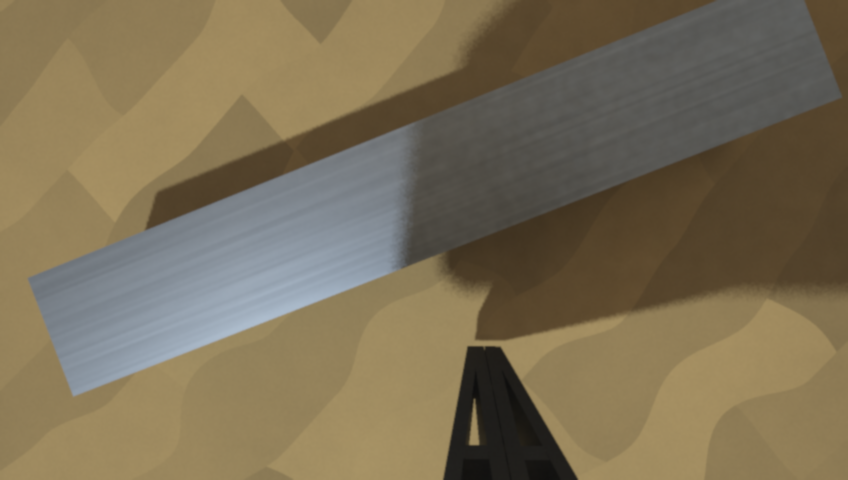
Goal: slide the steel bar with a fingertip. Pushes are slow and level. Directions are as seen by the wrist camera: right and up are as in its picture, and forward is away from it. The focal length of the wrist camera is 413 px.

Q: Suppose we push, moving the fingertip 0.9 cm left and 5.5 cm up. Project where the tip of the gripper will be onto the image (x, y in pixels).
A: (441, 107)

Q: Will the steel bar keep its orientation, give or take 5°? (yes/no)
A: no
